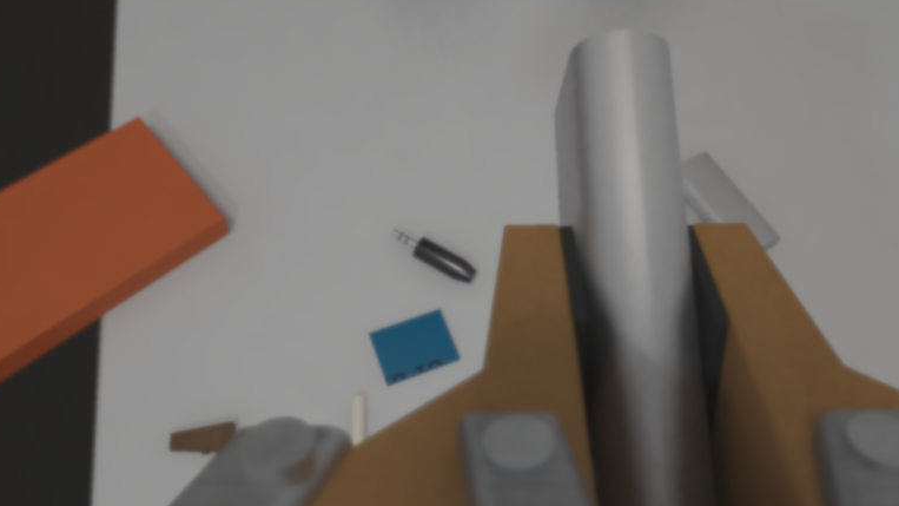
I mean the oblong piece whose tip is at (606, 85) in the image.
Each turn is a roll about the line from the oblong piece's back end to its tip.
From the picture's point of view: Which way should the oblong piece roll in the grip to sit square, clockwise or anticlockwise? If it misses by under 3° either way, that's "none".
none
